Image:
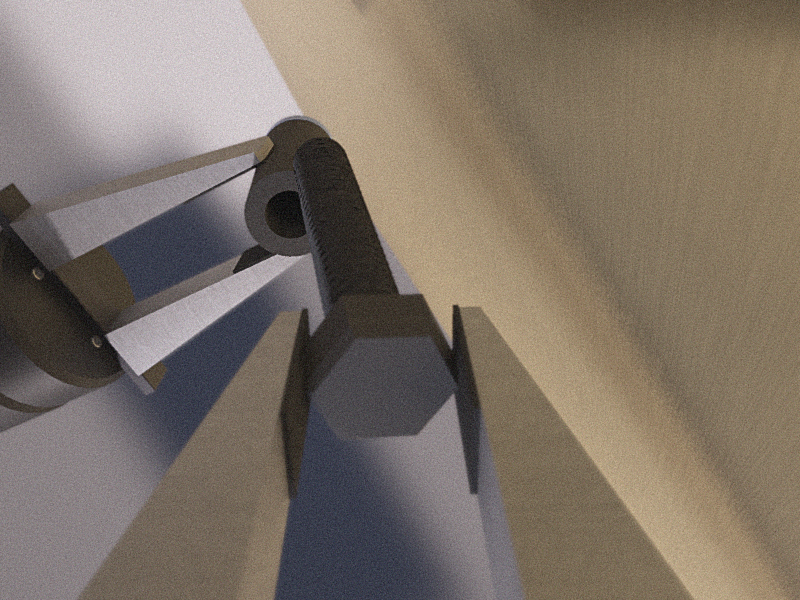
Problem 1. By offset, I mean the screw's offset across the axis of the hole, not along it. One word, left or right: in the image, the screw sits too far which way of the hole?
right
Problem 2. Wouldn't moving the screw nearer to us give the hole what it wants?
No
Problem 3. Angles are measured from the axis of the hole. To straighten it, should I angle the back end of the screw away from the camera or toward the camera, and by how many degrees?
Toward the camera, 4 degrees
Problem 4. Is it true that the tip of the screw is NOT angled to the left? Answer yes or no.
no
